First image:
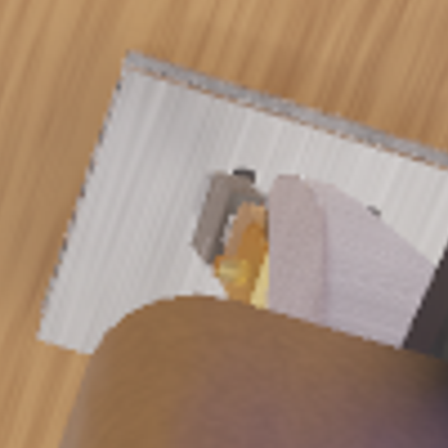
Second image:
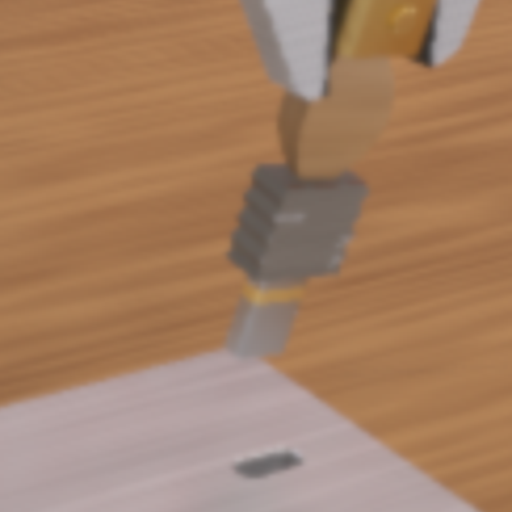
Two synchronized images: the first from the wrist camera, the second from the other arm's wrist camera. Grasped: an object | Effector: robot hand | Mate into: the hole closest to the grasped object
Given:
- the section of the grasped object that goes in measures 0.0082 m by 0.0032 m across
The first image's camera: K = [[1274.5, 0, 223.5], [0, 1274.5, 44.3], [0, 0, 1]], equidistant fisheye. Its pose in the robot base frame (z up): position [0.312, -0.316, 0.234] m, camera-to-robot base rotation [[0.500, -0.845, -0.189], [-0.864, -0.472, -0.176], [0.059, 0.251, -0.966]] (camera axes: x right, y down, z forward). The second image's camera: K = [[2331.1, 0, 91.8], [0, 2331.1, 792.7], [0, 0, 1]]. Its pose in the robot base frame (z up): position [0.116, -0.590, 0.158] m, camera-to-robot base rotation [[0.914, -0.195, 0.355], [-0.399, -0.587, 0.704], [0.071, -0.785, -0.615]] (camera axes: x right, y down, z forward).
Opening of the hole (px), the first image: [238, 191]
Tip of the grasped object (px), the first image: [205, 193]
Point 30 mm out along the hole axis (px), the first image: [251, 258]
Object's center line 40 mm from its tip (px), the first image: [261, 265]
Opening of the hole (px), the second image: [268, 462]
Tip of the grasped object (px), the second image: [253, 349]
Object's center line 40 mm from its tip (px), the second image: [359, 40]
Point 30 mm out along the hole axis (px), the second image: [298, 236]
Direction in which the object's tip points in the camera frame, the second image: [-0.26, 0.75, 0.61]
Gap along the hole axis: 11 mm
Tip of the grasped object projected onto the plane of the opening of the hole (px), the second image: [243, 432]
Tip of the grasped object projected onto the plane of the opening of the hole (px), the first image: [203, 171]
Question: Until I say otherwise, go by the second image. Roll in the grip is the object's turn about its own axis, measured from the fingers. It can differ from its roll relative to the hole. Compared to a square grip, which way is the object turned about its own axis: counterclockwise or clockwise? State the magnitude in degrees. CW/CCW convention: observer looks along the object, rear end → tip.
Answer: Clockwise, 1 degree
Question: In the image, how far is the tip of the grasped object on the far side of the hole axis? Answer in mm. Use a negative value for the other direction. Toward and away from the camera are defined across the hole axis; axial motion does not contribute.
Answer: 7
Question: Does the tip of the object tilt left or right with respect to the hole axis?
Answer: Left
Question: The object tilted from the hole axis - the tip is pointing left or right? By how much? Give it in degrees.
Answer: Left, 11 degrees
